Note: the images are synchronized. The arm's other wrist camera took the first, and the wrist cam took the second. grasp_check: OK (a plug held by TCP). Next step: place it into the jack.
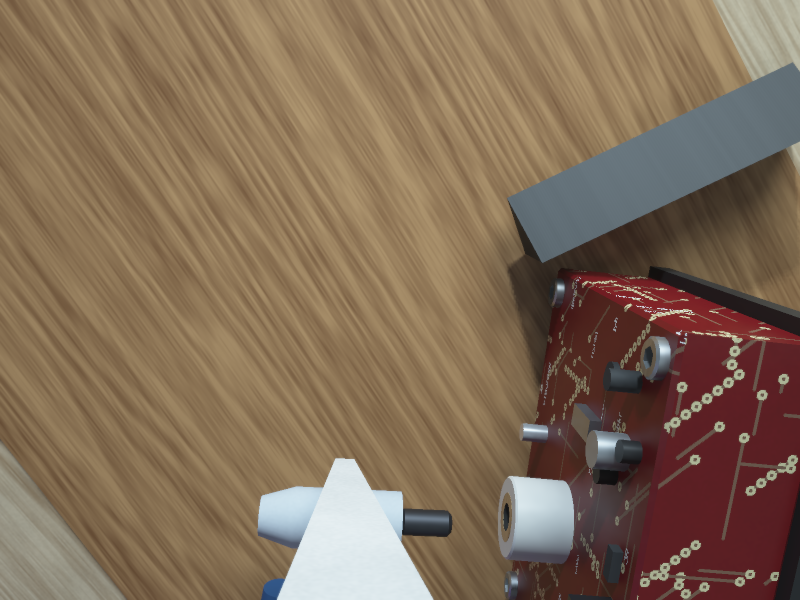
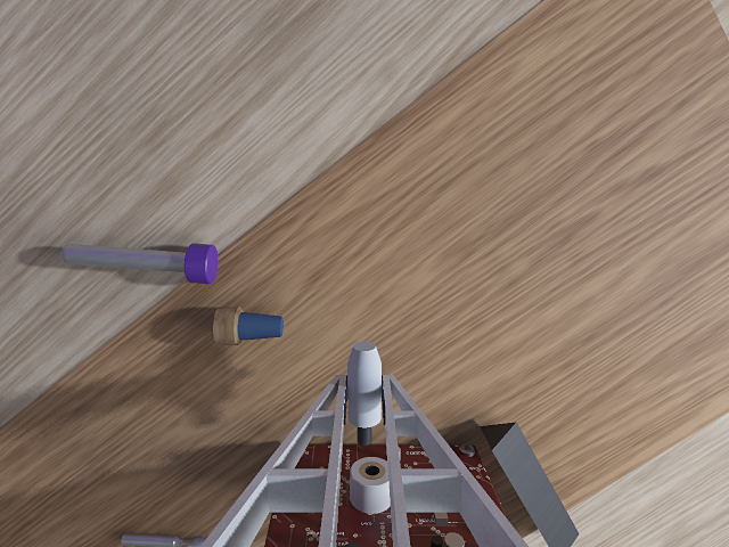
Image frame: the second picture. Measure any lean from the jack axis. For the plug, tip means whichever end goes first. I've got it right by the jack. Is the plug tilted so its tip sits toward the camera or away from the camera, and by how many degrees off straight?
Tip away from the camera, 2°
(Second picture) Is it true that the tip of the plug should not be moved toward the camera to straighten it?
No
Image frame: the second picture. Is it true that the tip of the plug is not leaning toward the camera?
Yes
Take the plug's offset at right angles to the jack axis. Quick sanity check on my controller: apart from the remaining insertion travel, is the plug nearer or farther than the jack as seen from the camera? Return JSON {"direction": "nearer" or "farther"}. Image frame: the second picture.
{"direction": "farther"}
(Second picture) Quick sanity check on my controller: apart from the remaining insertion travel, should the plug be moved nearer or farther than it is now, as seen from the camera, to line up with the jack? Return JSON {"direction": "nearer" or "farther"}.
{"direction": "nearer"}
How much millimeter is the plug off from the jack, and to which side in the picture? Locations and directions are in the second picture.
3 mm to the left
